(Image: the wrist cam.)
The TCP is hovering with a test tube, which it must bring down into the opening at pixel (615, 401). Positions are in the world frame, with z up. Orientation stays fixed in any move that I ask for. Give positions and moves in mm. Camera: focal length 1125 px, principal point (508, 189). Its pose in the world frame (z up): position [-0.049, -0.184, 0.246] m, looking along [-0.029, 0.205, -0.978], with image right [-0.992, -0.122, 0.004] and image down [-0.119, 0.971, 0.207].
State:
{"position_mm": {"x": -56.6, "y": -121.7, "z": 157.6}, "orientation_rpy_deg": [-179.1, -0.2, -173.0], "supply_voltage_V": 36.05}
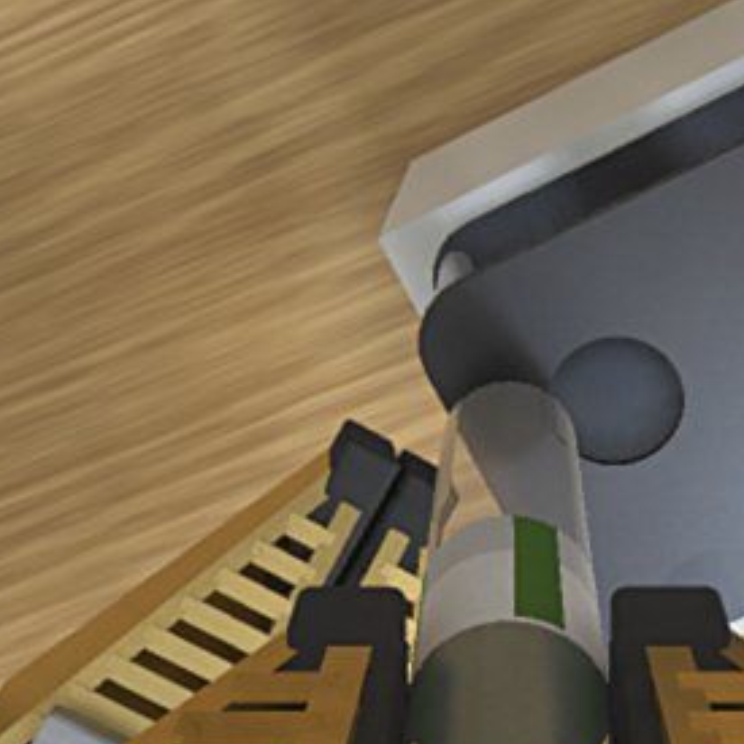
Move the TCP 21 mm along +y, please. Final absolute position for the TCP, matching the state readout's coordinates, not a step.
{"x": -56.6, "y": -100.7, "z": 157.6}
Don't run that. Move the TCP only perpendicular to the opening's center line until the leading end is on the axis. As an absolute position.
{"x": -70.7, "y": -127.2, "z": 157.6}
